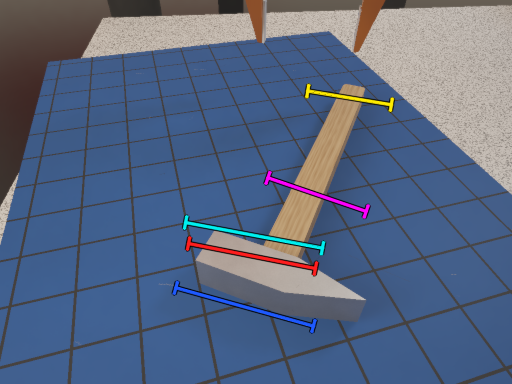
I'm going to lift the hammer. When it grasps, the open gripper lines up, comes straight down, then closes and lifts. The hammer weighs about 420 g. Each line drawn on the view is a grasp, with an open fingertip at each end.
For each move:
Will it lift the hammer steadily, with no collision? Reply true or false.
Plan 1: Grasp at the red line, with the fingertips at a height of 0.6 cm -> true
